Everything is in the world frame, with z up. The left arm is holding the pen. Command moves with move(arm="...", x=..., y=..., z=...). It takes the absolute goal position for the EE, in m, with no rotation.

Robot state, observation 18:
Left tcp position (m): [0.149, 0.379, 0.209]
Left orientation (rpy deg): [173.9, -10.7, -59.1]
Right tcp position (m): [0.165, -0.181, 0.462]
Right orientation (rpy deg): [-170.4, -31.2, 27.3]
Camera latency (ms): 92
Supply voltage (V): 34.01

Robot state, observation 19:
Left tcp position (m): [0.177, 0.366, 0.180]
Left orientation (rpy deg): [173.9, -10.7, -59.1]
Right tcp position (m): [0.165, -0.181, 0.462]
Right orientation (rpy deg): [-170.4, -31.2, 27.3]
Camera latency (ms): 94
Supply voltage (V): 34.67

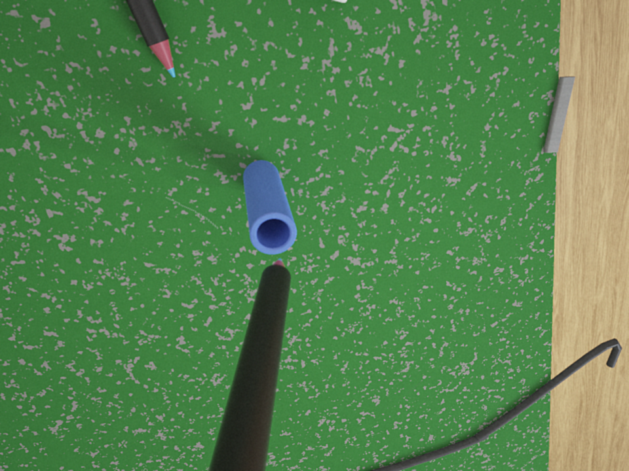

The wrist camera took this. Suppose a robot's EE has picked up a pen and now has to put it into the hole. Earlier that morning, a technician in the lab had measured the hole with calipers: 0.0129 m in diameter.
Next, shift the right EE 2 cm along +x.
move(arm="right", x=0.185, y=-0.181, z=0.462)
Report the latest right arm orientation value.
[-170.4, -31.2, 27.3]
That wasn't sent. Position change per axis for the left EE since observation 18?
[0.028, -0.013, -0.029]
